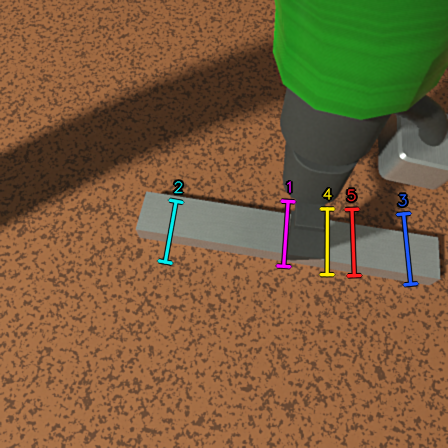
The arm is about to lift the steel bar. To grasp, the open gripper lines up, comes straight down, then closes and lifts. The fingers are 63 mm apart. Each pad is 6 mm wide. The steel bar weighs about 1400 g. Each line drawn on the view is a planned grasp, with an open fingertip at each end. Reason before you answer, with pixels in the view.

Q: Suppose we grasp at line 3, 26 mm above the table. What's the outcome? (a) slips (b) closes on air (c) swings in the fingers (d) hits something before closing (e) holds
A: Open fingertips: (410, 284) and (403, 213)
Way in: clear.
Between the pads: nothing. They close 7 mm short of it.
Answer: b
